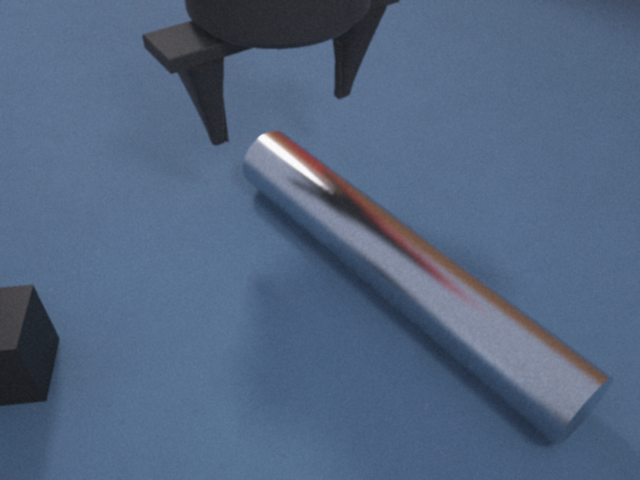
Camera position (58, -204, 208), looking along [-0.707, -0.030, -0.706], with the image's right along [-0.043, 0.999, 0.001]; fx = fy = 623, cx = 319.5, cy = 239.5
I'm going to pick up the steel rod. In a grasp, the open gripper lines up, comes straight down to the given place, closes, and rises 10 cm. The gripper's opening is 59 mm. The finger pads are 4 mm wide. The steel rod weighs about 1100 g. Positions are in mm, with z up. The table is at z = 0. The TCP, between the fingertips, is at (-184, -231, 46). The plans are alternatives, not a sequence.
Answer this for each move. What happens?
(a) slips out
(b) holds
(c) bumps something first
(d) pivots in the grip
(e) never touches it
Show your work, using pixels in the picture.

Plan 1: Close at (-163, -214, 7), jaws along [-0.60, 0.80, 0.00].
Open fingertips: (266, 237) and (368, 190)
Their height above the table: 7 mm
Way in: clear.
The fingers overlap it by 24 mm from their tips.
Width at the pads: 30 mm
Once gripped, the pads press on it about 5° from head-on.
Weight: about 1100 g
Center of mass: (396, 261), 51 mm horizontally from the middle of where it's gripped
That's more twist than the pads can resist.
Answer: d

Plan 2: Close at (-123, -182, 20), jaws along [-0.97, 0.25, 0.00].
Open fingertips: (375, 309) and (405, 210)
Their height above the table: 20 mm
Way in: clear.
The fingers overlap it by 11 mm from their tips.
They meet a corner or a slope.
That's too steep for friction to hold.
Answer: a
